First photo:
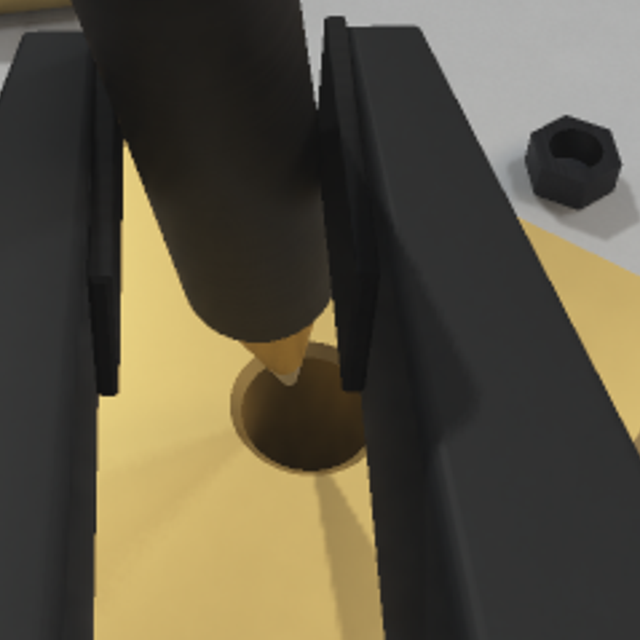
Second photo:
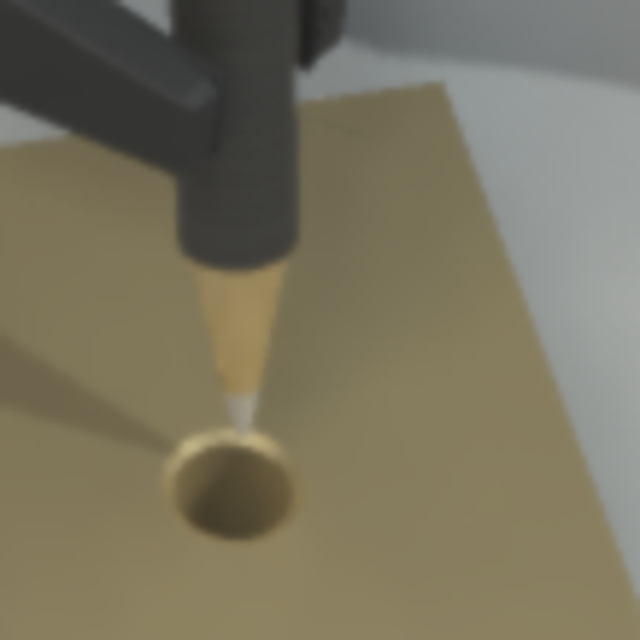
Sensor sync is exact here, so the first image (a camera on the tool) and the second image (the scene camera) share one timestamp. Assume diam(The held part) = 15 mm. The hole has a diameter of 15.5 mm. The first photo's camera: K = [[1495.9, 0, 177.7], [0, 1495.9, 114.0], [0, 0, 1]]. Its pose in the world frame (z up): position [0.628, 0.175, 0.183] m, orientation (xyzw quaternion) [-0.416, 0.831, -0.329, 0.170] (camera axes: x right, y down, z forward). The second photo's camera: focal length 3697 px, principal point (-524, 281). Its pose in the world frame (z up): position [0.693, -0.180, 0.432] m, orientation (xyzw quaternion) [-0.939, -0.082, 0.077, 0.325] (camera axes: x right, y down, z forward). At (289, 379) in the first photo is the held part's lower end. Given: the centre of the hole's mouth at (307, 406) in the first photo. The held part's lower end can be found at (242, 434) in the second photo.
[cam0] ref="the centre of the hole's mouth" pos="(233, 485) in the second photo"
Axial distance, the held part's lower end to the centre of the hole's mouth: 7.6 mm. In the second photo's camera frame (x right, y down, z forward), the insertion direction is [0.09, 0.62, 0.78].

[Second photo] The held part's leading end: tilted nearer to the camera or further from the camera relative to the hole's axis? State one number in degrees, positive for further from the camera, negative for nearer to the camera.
-14.9
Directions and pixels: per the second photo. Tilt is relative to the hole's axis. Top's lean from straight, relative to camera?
14.9° away from the camera.
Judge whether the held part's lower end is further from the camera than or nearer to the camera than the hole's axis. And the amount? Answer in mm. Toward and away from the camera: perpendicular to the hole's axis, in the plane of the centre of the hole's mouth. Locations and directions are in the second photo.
2.8 mm further
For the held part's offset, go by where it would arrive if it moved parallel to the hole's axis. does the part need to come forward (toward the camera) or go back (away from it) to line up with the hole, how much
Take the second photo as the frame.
forward, 2.8 mm
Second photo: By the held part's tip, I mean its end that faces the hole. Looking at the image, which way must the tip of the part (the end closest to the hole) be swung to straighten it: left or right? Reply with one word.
left
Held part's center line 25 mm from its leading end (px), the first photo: (266, 293)
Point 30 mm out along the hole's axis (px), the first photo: (323, 245)
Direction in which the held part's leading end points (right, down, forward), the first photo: [0.15, 0.49, 0.86]
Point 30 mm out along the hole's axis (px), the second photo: (249, 345)
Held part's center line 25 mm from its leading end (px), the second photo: (238, 277)
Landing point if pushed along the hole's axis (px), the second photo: (238, 468)
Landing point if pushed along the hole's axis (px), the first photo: (286, 415)
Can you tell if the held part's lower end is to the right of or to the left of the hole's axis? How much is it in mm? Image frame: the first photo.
2.4 mm left
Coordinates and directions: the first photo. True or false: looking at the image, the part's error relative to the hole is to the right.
False
